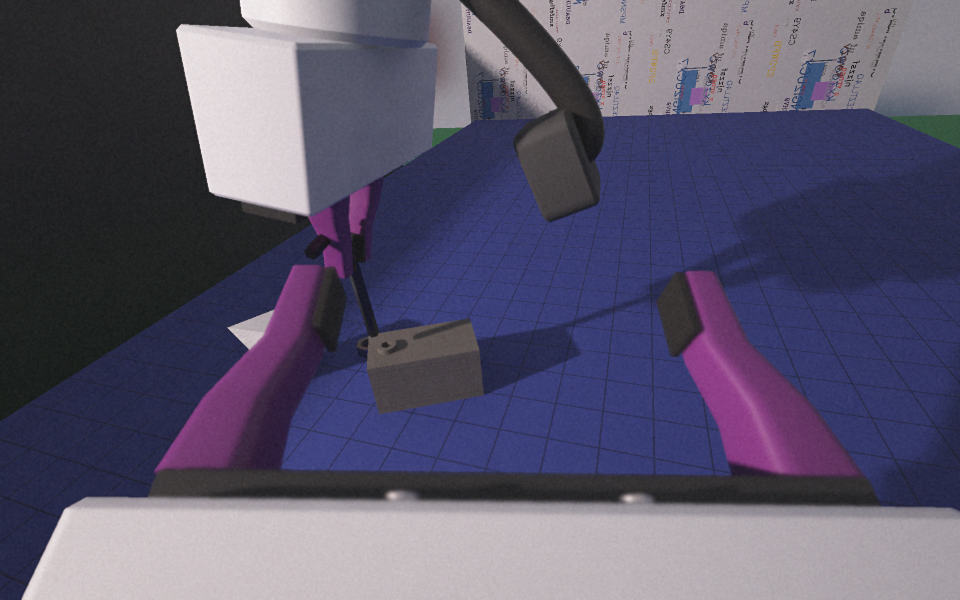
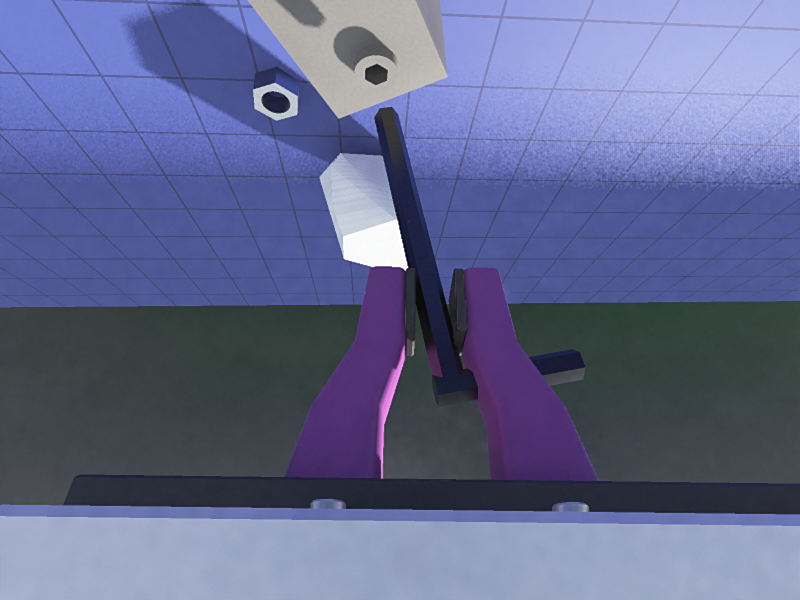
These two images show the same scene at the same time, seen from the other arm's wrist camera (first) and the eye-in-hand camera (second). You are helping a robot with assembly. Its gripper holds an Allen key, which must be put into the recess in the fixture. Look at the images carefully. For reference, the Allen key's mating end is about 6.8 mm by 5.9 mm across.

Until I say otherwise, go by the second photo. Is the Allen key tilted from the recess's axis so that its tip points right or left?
Left
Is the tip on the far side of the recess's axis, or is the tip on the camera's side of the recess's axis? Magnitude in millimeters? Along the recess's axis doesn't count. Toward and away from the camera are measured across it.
5 mm to the far side
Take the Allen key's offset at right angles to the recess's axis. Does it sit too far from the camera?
Yes.
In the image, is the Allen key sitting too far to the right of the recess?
Yes
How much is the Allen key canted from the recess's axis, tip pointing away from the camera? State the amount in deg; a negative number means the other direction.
3.1
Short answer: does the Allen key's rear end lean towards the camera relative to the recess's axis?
Yes
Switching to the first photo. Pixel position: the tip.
[374, 334]
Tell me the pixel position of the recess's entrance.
[386, 344]
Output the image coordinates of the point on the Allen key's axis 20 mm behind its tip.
[366, 310]
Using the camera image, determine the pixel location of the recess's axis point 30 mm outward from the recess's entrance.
[376, 304]
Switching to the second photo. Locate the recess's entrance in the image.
[376, 74]
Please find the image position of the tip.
[385, 115]
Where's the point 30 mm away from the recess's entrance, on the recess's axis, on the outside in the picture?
[378, 162]
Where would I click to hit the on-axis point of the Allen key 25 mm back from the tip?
[402, 185]
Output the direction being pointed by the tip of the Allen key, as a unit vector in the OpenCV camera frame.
[-0.19, -0.89, 0.42]
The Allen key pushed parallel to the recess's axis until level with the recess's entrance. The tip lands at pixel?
[385, 90]
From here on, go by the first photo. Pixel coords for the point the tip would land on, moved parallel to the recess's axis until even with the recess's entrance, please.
[377, 345]
